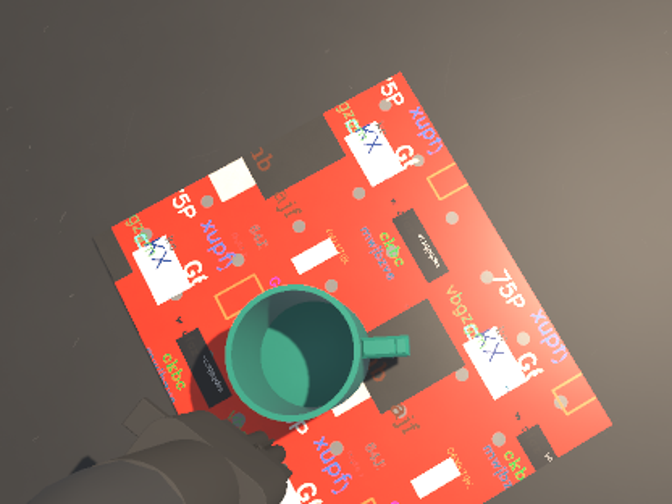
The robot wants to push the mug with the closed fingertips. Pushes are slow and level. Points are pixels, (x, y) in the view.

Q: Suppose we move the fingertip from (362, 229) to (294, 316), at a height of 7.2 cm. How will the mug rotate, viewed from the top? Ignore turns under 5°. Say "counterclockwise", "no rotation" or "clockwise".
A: counterclockwise
